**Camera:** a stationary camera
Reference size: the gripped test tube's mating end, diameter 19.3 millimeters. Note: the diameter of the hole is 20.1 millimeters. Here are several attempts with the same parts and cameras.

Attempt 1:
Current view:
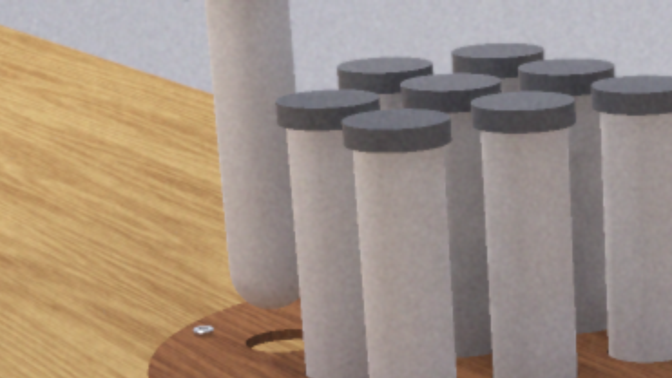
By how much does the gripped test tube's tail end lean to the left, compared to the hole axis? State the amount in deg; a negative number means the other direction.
0
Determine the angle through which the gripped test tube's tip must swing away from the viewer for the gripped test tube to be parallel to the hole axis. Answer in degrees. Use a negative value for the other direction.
0
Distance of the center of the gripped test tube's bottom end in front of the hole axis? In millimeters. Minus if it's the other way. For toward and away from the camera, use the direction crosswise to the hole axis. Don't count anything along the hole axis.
-2.0
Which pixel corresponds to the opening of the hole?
[286, 340]
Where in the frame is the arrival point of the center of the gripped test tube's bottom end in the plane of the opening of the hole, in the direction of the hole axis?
[276, 338]
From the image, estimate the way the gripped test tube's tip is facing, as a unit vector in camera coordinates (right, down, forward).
[0.02, 0.94, 0.35]

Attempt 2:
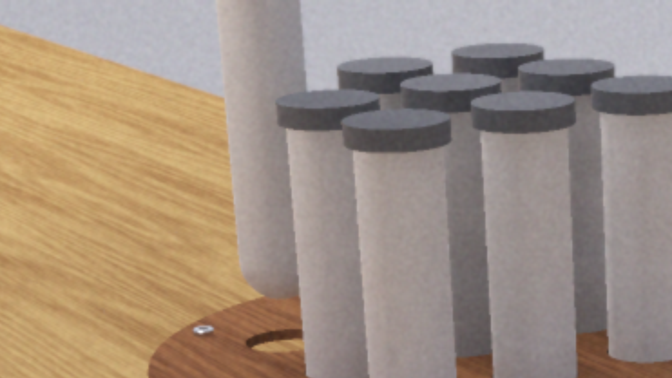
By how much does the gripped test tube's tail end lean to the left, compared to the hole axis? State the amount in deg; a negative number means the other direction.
0
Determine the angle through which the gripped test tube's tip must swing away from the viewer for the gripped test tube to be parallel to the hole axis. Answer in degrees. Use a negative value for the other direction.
0
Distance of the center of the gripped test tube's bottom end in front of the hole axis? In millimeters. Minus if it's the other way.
0.1
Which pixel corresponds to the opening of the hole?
[286, 340]
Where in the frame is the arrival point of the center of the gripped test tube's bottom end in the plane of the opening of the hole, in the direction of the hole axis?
[286, 340]
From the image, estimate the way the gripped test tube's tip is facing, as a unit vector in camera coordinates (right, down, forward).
[0.02, 0.94, 0.35]

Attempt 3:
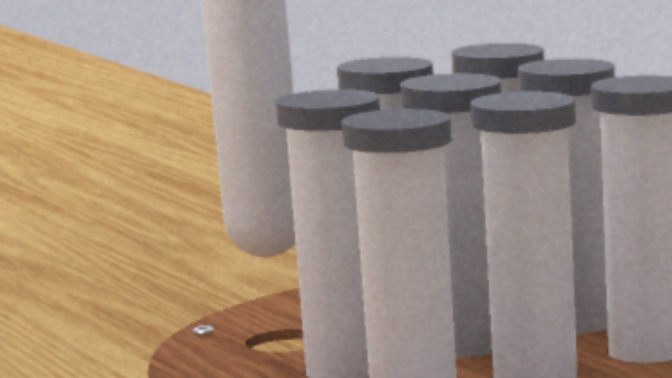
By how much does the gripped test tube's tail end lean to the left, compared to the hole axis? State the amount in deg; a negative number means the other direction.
0
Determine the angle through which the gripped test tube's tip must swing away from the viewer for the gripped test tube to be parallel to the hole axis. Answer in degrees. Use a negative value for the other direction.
0
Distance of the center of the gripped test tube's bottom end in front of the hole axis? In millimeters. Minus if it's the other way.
-5.4
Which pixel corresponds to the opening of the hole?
[286, 340]
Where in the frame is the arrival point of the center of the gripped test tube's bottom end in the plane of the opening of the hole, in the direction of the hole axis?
[275, 335]
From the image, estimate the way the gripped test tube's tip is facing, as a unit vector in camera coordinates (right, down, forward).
[0.03, 0.94, 0.34]

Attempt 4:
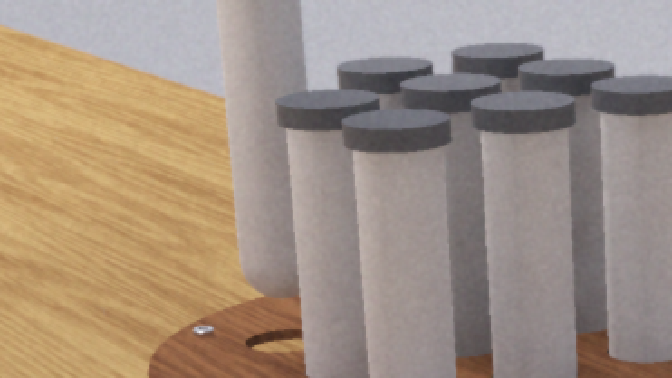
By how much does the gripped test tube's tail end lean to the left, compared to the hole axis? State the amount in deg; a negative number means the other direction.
0
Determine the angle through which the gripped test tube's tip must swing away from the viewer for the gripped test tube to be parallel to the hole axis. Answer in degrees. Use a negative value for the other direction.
0
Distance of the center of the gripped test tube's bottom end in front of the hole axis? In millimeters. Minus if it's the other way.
-0.3
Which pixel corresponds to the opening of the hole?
[286, 340]
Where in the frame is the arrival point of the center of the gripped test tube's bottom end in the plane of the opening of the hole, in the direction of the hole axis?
[287, 339]
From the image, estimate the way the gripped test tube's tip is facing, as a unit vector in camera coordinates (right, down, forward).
[0.02, 0.94, 0.35]

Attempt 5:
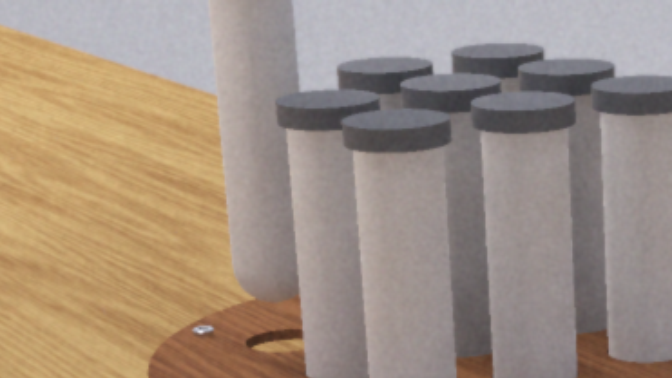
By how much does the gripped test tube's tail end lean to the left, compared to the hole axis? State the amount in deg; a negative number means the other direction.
0
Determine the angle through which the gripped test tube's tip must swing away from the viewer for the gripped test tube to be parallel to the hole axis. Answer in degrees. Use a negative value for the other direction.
0
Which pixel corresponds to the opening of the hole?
[286, 340]
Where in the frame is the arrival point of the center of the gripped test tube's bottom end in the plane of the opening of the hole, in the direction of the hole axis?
[279, 340]
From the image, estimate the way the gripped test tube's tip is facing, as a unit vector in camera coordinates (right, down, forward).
[0.02, 0.94, 0.35]

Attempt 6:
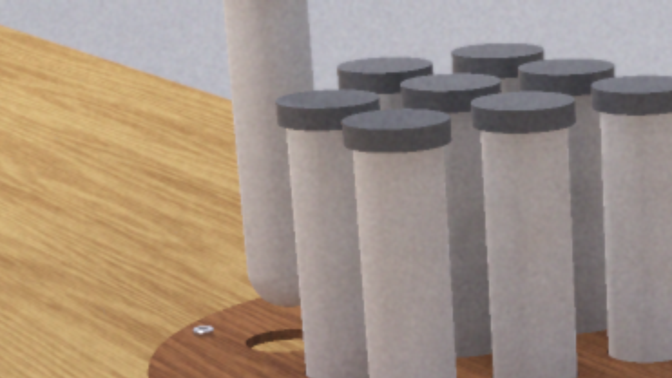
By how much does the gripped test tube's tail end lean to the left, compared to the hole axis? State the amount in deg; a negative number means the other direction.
0
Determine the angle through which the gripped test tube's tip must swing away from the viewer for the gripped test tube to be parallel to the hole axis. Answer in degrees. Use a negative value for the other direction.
0
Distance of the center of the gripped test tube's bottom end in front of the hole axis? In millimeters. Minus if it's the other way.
0.7
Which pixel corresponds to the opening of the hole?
[286, 340]
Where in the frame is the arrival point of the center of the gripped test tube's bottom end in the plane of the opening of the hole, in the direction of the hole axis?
[293, 340]
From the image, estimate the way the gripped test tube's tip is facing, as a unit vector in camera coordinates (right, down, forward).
[0.02, 0.94, 0.35]
